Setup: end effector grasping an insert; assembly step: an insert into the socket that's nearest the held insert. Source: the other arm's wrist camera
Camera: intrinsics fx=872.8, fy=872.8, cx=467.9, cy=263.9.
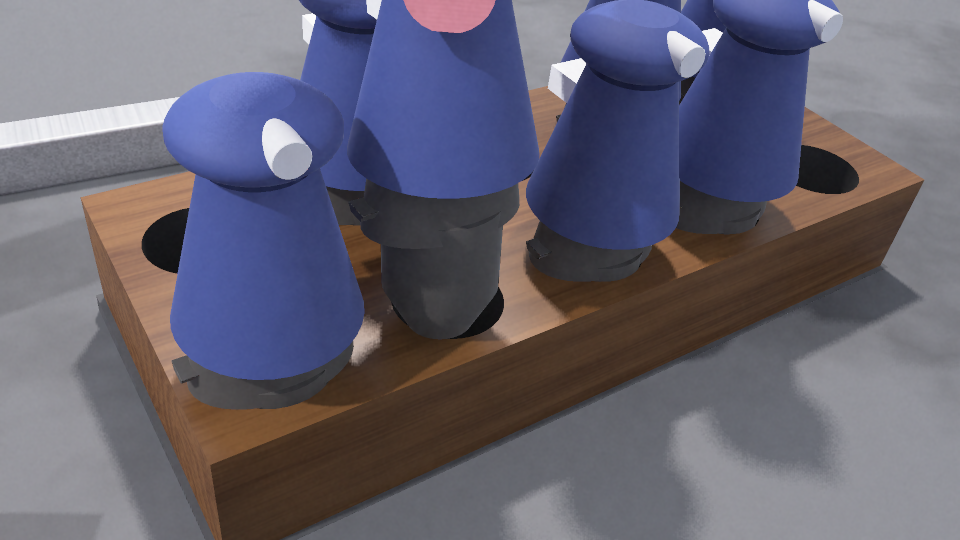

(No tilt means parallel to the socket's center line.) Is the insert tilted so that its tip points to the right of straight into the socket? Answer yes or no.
yes

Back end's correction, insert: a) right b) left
a

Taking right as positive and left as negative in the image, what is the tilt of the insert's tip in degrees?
3°

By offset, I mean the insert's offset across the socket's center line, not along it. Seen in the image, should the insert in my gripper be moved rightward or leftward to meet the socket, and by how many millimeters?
Rightward, 1.2 mm

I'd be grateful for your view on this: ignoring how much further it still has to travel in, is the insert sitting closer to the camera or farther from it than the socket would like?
closer

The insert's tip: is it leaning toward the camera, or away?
toward

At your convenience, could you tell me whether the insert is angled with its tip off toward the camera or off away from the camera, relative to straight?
Toward
